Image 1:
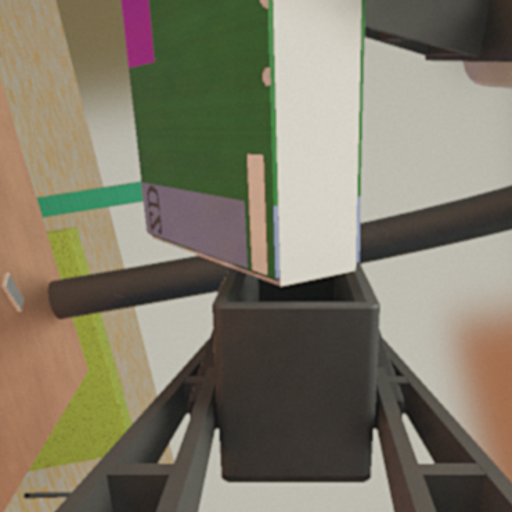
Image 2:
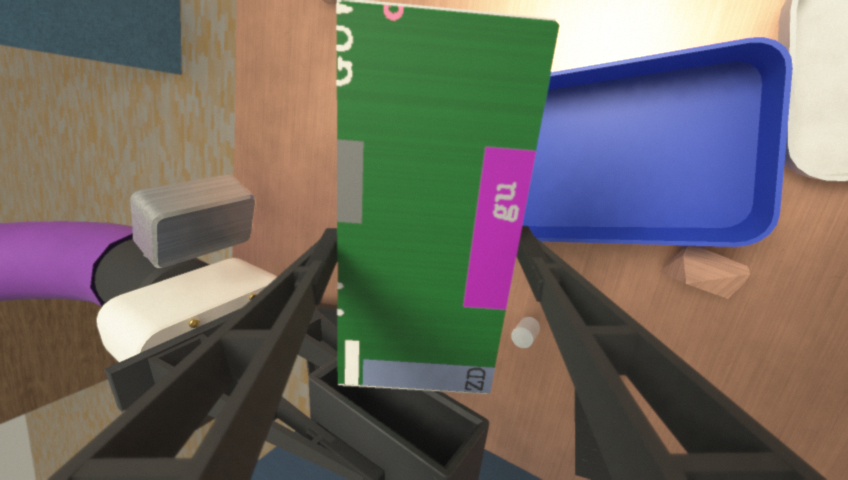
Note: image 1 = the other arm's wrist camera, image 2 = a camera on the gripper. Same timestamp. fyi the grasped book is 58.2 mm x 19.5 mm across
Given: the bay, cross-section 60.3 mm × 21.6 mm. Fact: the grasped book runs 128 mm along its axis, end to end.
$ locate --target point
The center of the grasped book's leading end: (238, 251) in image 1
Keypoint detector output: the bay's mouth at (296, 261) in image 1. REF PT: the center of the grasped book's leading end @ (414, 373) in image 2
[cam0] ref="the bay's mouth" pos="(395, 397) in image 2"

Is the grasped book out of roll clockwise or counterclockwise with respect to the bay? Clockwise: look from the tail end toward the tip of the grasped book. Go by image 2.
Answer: Counterclockwise

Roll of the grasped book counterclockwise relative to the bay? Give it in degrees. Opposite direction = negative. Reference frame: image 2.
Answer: 36

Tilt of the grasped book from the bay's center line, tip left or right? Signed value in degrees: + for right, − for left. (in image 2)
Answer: 0

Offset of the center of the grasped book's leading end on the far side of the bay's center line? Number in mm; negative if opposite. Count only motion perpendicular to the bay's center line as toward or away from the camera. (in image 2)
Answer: 10.8

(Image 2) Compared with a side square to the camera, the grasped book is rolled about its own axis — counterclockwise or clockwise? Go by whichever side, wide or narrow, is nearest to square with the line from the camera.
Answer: Counterclockwise

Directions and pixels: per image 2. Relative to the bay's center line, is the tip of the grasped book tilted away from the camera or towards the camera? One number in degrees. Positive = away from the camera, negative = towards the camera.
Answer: -1

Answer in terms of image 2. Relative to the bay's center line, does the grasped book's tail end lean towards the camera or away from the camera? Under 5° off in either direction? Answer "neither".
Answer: neither

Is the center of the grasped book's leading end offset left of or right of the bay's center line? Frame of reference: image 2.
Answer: Right

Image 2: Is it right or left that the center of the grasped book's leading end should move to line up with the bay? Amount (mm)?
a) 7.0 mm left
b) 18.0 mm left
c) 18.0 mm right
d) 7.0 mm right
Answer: a
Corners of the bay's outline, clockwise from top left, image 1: (257, 237), (334, 237), (357, 299), (234, 299)
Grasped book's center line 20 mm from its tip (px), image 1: (233, 158)
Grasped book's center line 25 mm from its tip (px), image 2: (419, 322)
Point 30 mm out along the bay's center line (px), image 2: (399, 333)
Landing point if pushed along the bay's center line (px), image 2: (414, 378)
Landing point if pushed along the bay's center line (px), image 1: (239, 262)

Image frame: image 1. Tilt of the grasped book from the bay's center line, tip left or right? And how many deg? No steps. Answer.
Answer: 1° right
